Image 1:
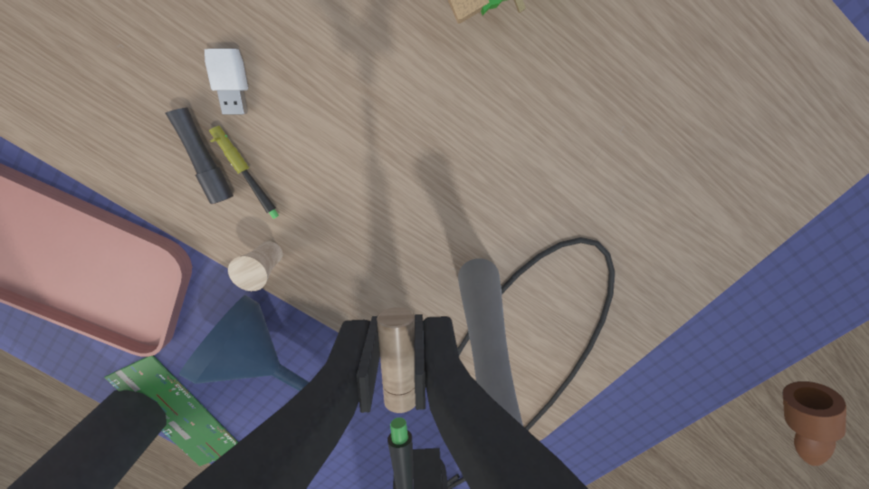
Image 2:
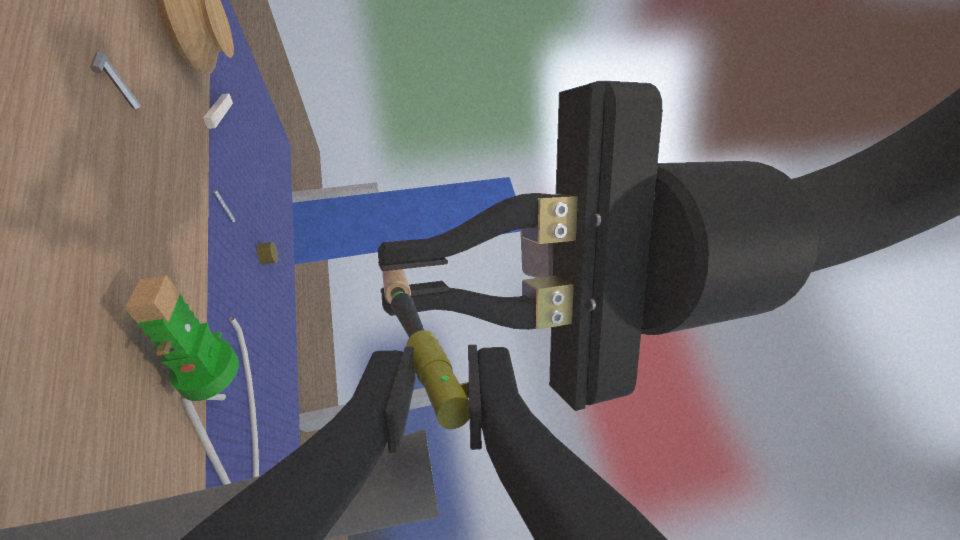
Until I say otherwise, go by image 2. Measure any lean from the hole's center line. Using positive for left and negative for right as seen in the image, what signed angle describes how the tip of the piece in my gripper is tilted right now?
5°
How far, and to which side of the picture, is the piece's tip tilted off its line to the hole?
5° to the left
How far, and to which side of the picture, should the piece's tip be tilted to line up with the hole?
5° to the right
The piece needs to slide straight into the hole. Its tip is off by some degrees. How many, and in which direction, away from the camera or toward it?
3 degrees, toward the camera.
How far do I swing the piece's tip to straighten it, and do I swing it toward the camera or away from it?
3°, away from the camera
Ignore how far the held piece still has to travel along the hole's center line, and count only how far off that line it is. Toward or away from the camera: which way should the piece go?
Away from the camera
